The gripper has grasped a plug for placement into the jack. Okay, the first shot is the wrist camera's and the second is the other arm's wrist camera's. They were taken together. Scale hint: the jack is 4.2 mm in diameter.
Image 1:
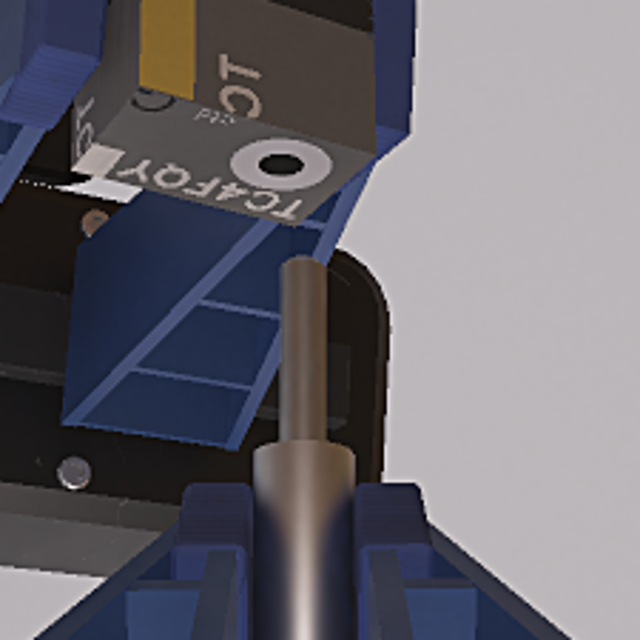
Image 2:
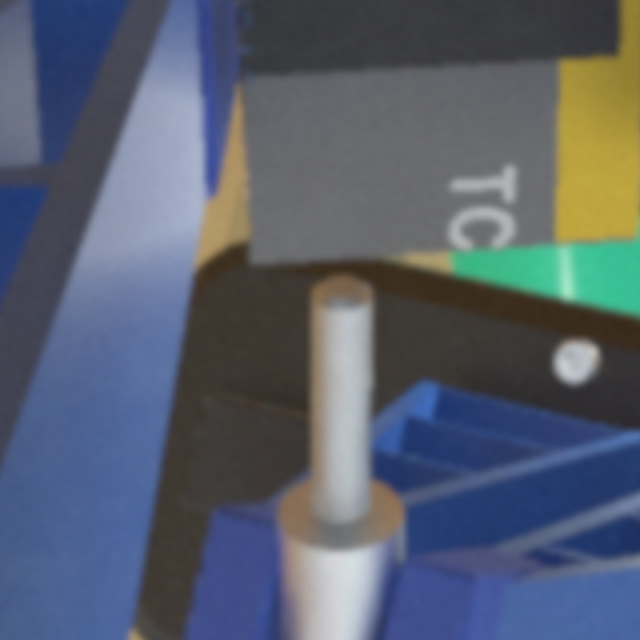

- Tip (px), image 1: (302,262)
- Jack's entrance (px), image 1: (281,164)
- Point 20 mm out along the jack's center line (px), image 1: (282,364)
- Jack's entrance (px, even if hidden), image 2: (353,167)
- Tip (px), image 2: (342,287)
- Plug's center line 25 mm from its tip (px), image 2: (340,595)
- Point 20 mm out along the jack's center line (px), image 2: (357,421)
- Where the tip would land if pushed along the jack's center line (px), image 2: (339,144)
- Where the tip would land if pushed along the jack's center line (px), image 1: (302,153)
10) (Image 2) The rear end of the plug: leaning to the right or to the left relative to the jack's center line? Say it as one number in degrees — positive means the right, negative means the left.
-1.2
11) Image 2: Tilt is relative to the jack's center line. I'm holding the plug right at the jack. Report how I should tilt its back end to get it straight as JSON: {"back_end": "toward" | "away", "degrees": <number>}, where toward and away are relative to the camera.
{"back_end": "away", "degrees": 3.4}
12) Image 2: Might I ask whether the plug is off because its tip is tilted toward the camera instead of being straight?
No
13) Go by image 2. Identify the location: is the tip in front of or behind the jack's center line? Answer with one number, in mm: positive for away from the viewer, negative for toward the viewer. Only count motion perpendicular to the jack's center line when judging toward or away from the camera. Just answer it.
3
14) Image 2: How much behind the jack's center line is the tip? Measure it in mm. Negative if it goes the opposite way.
3
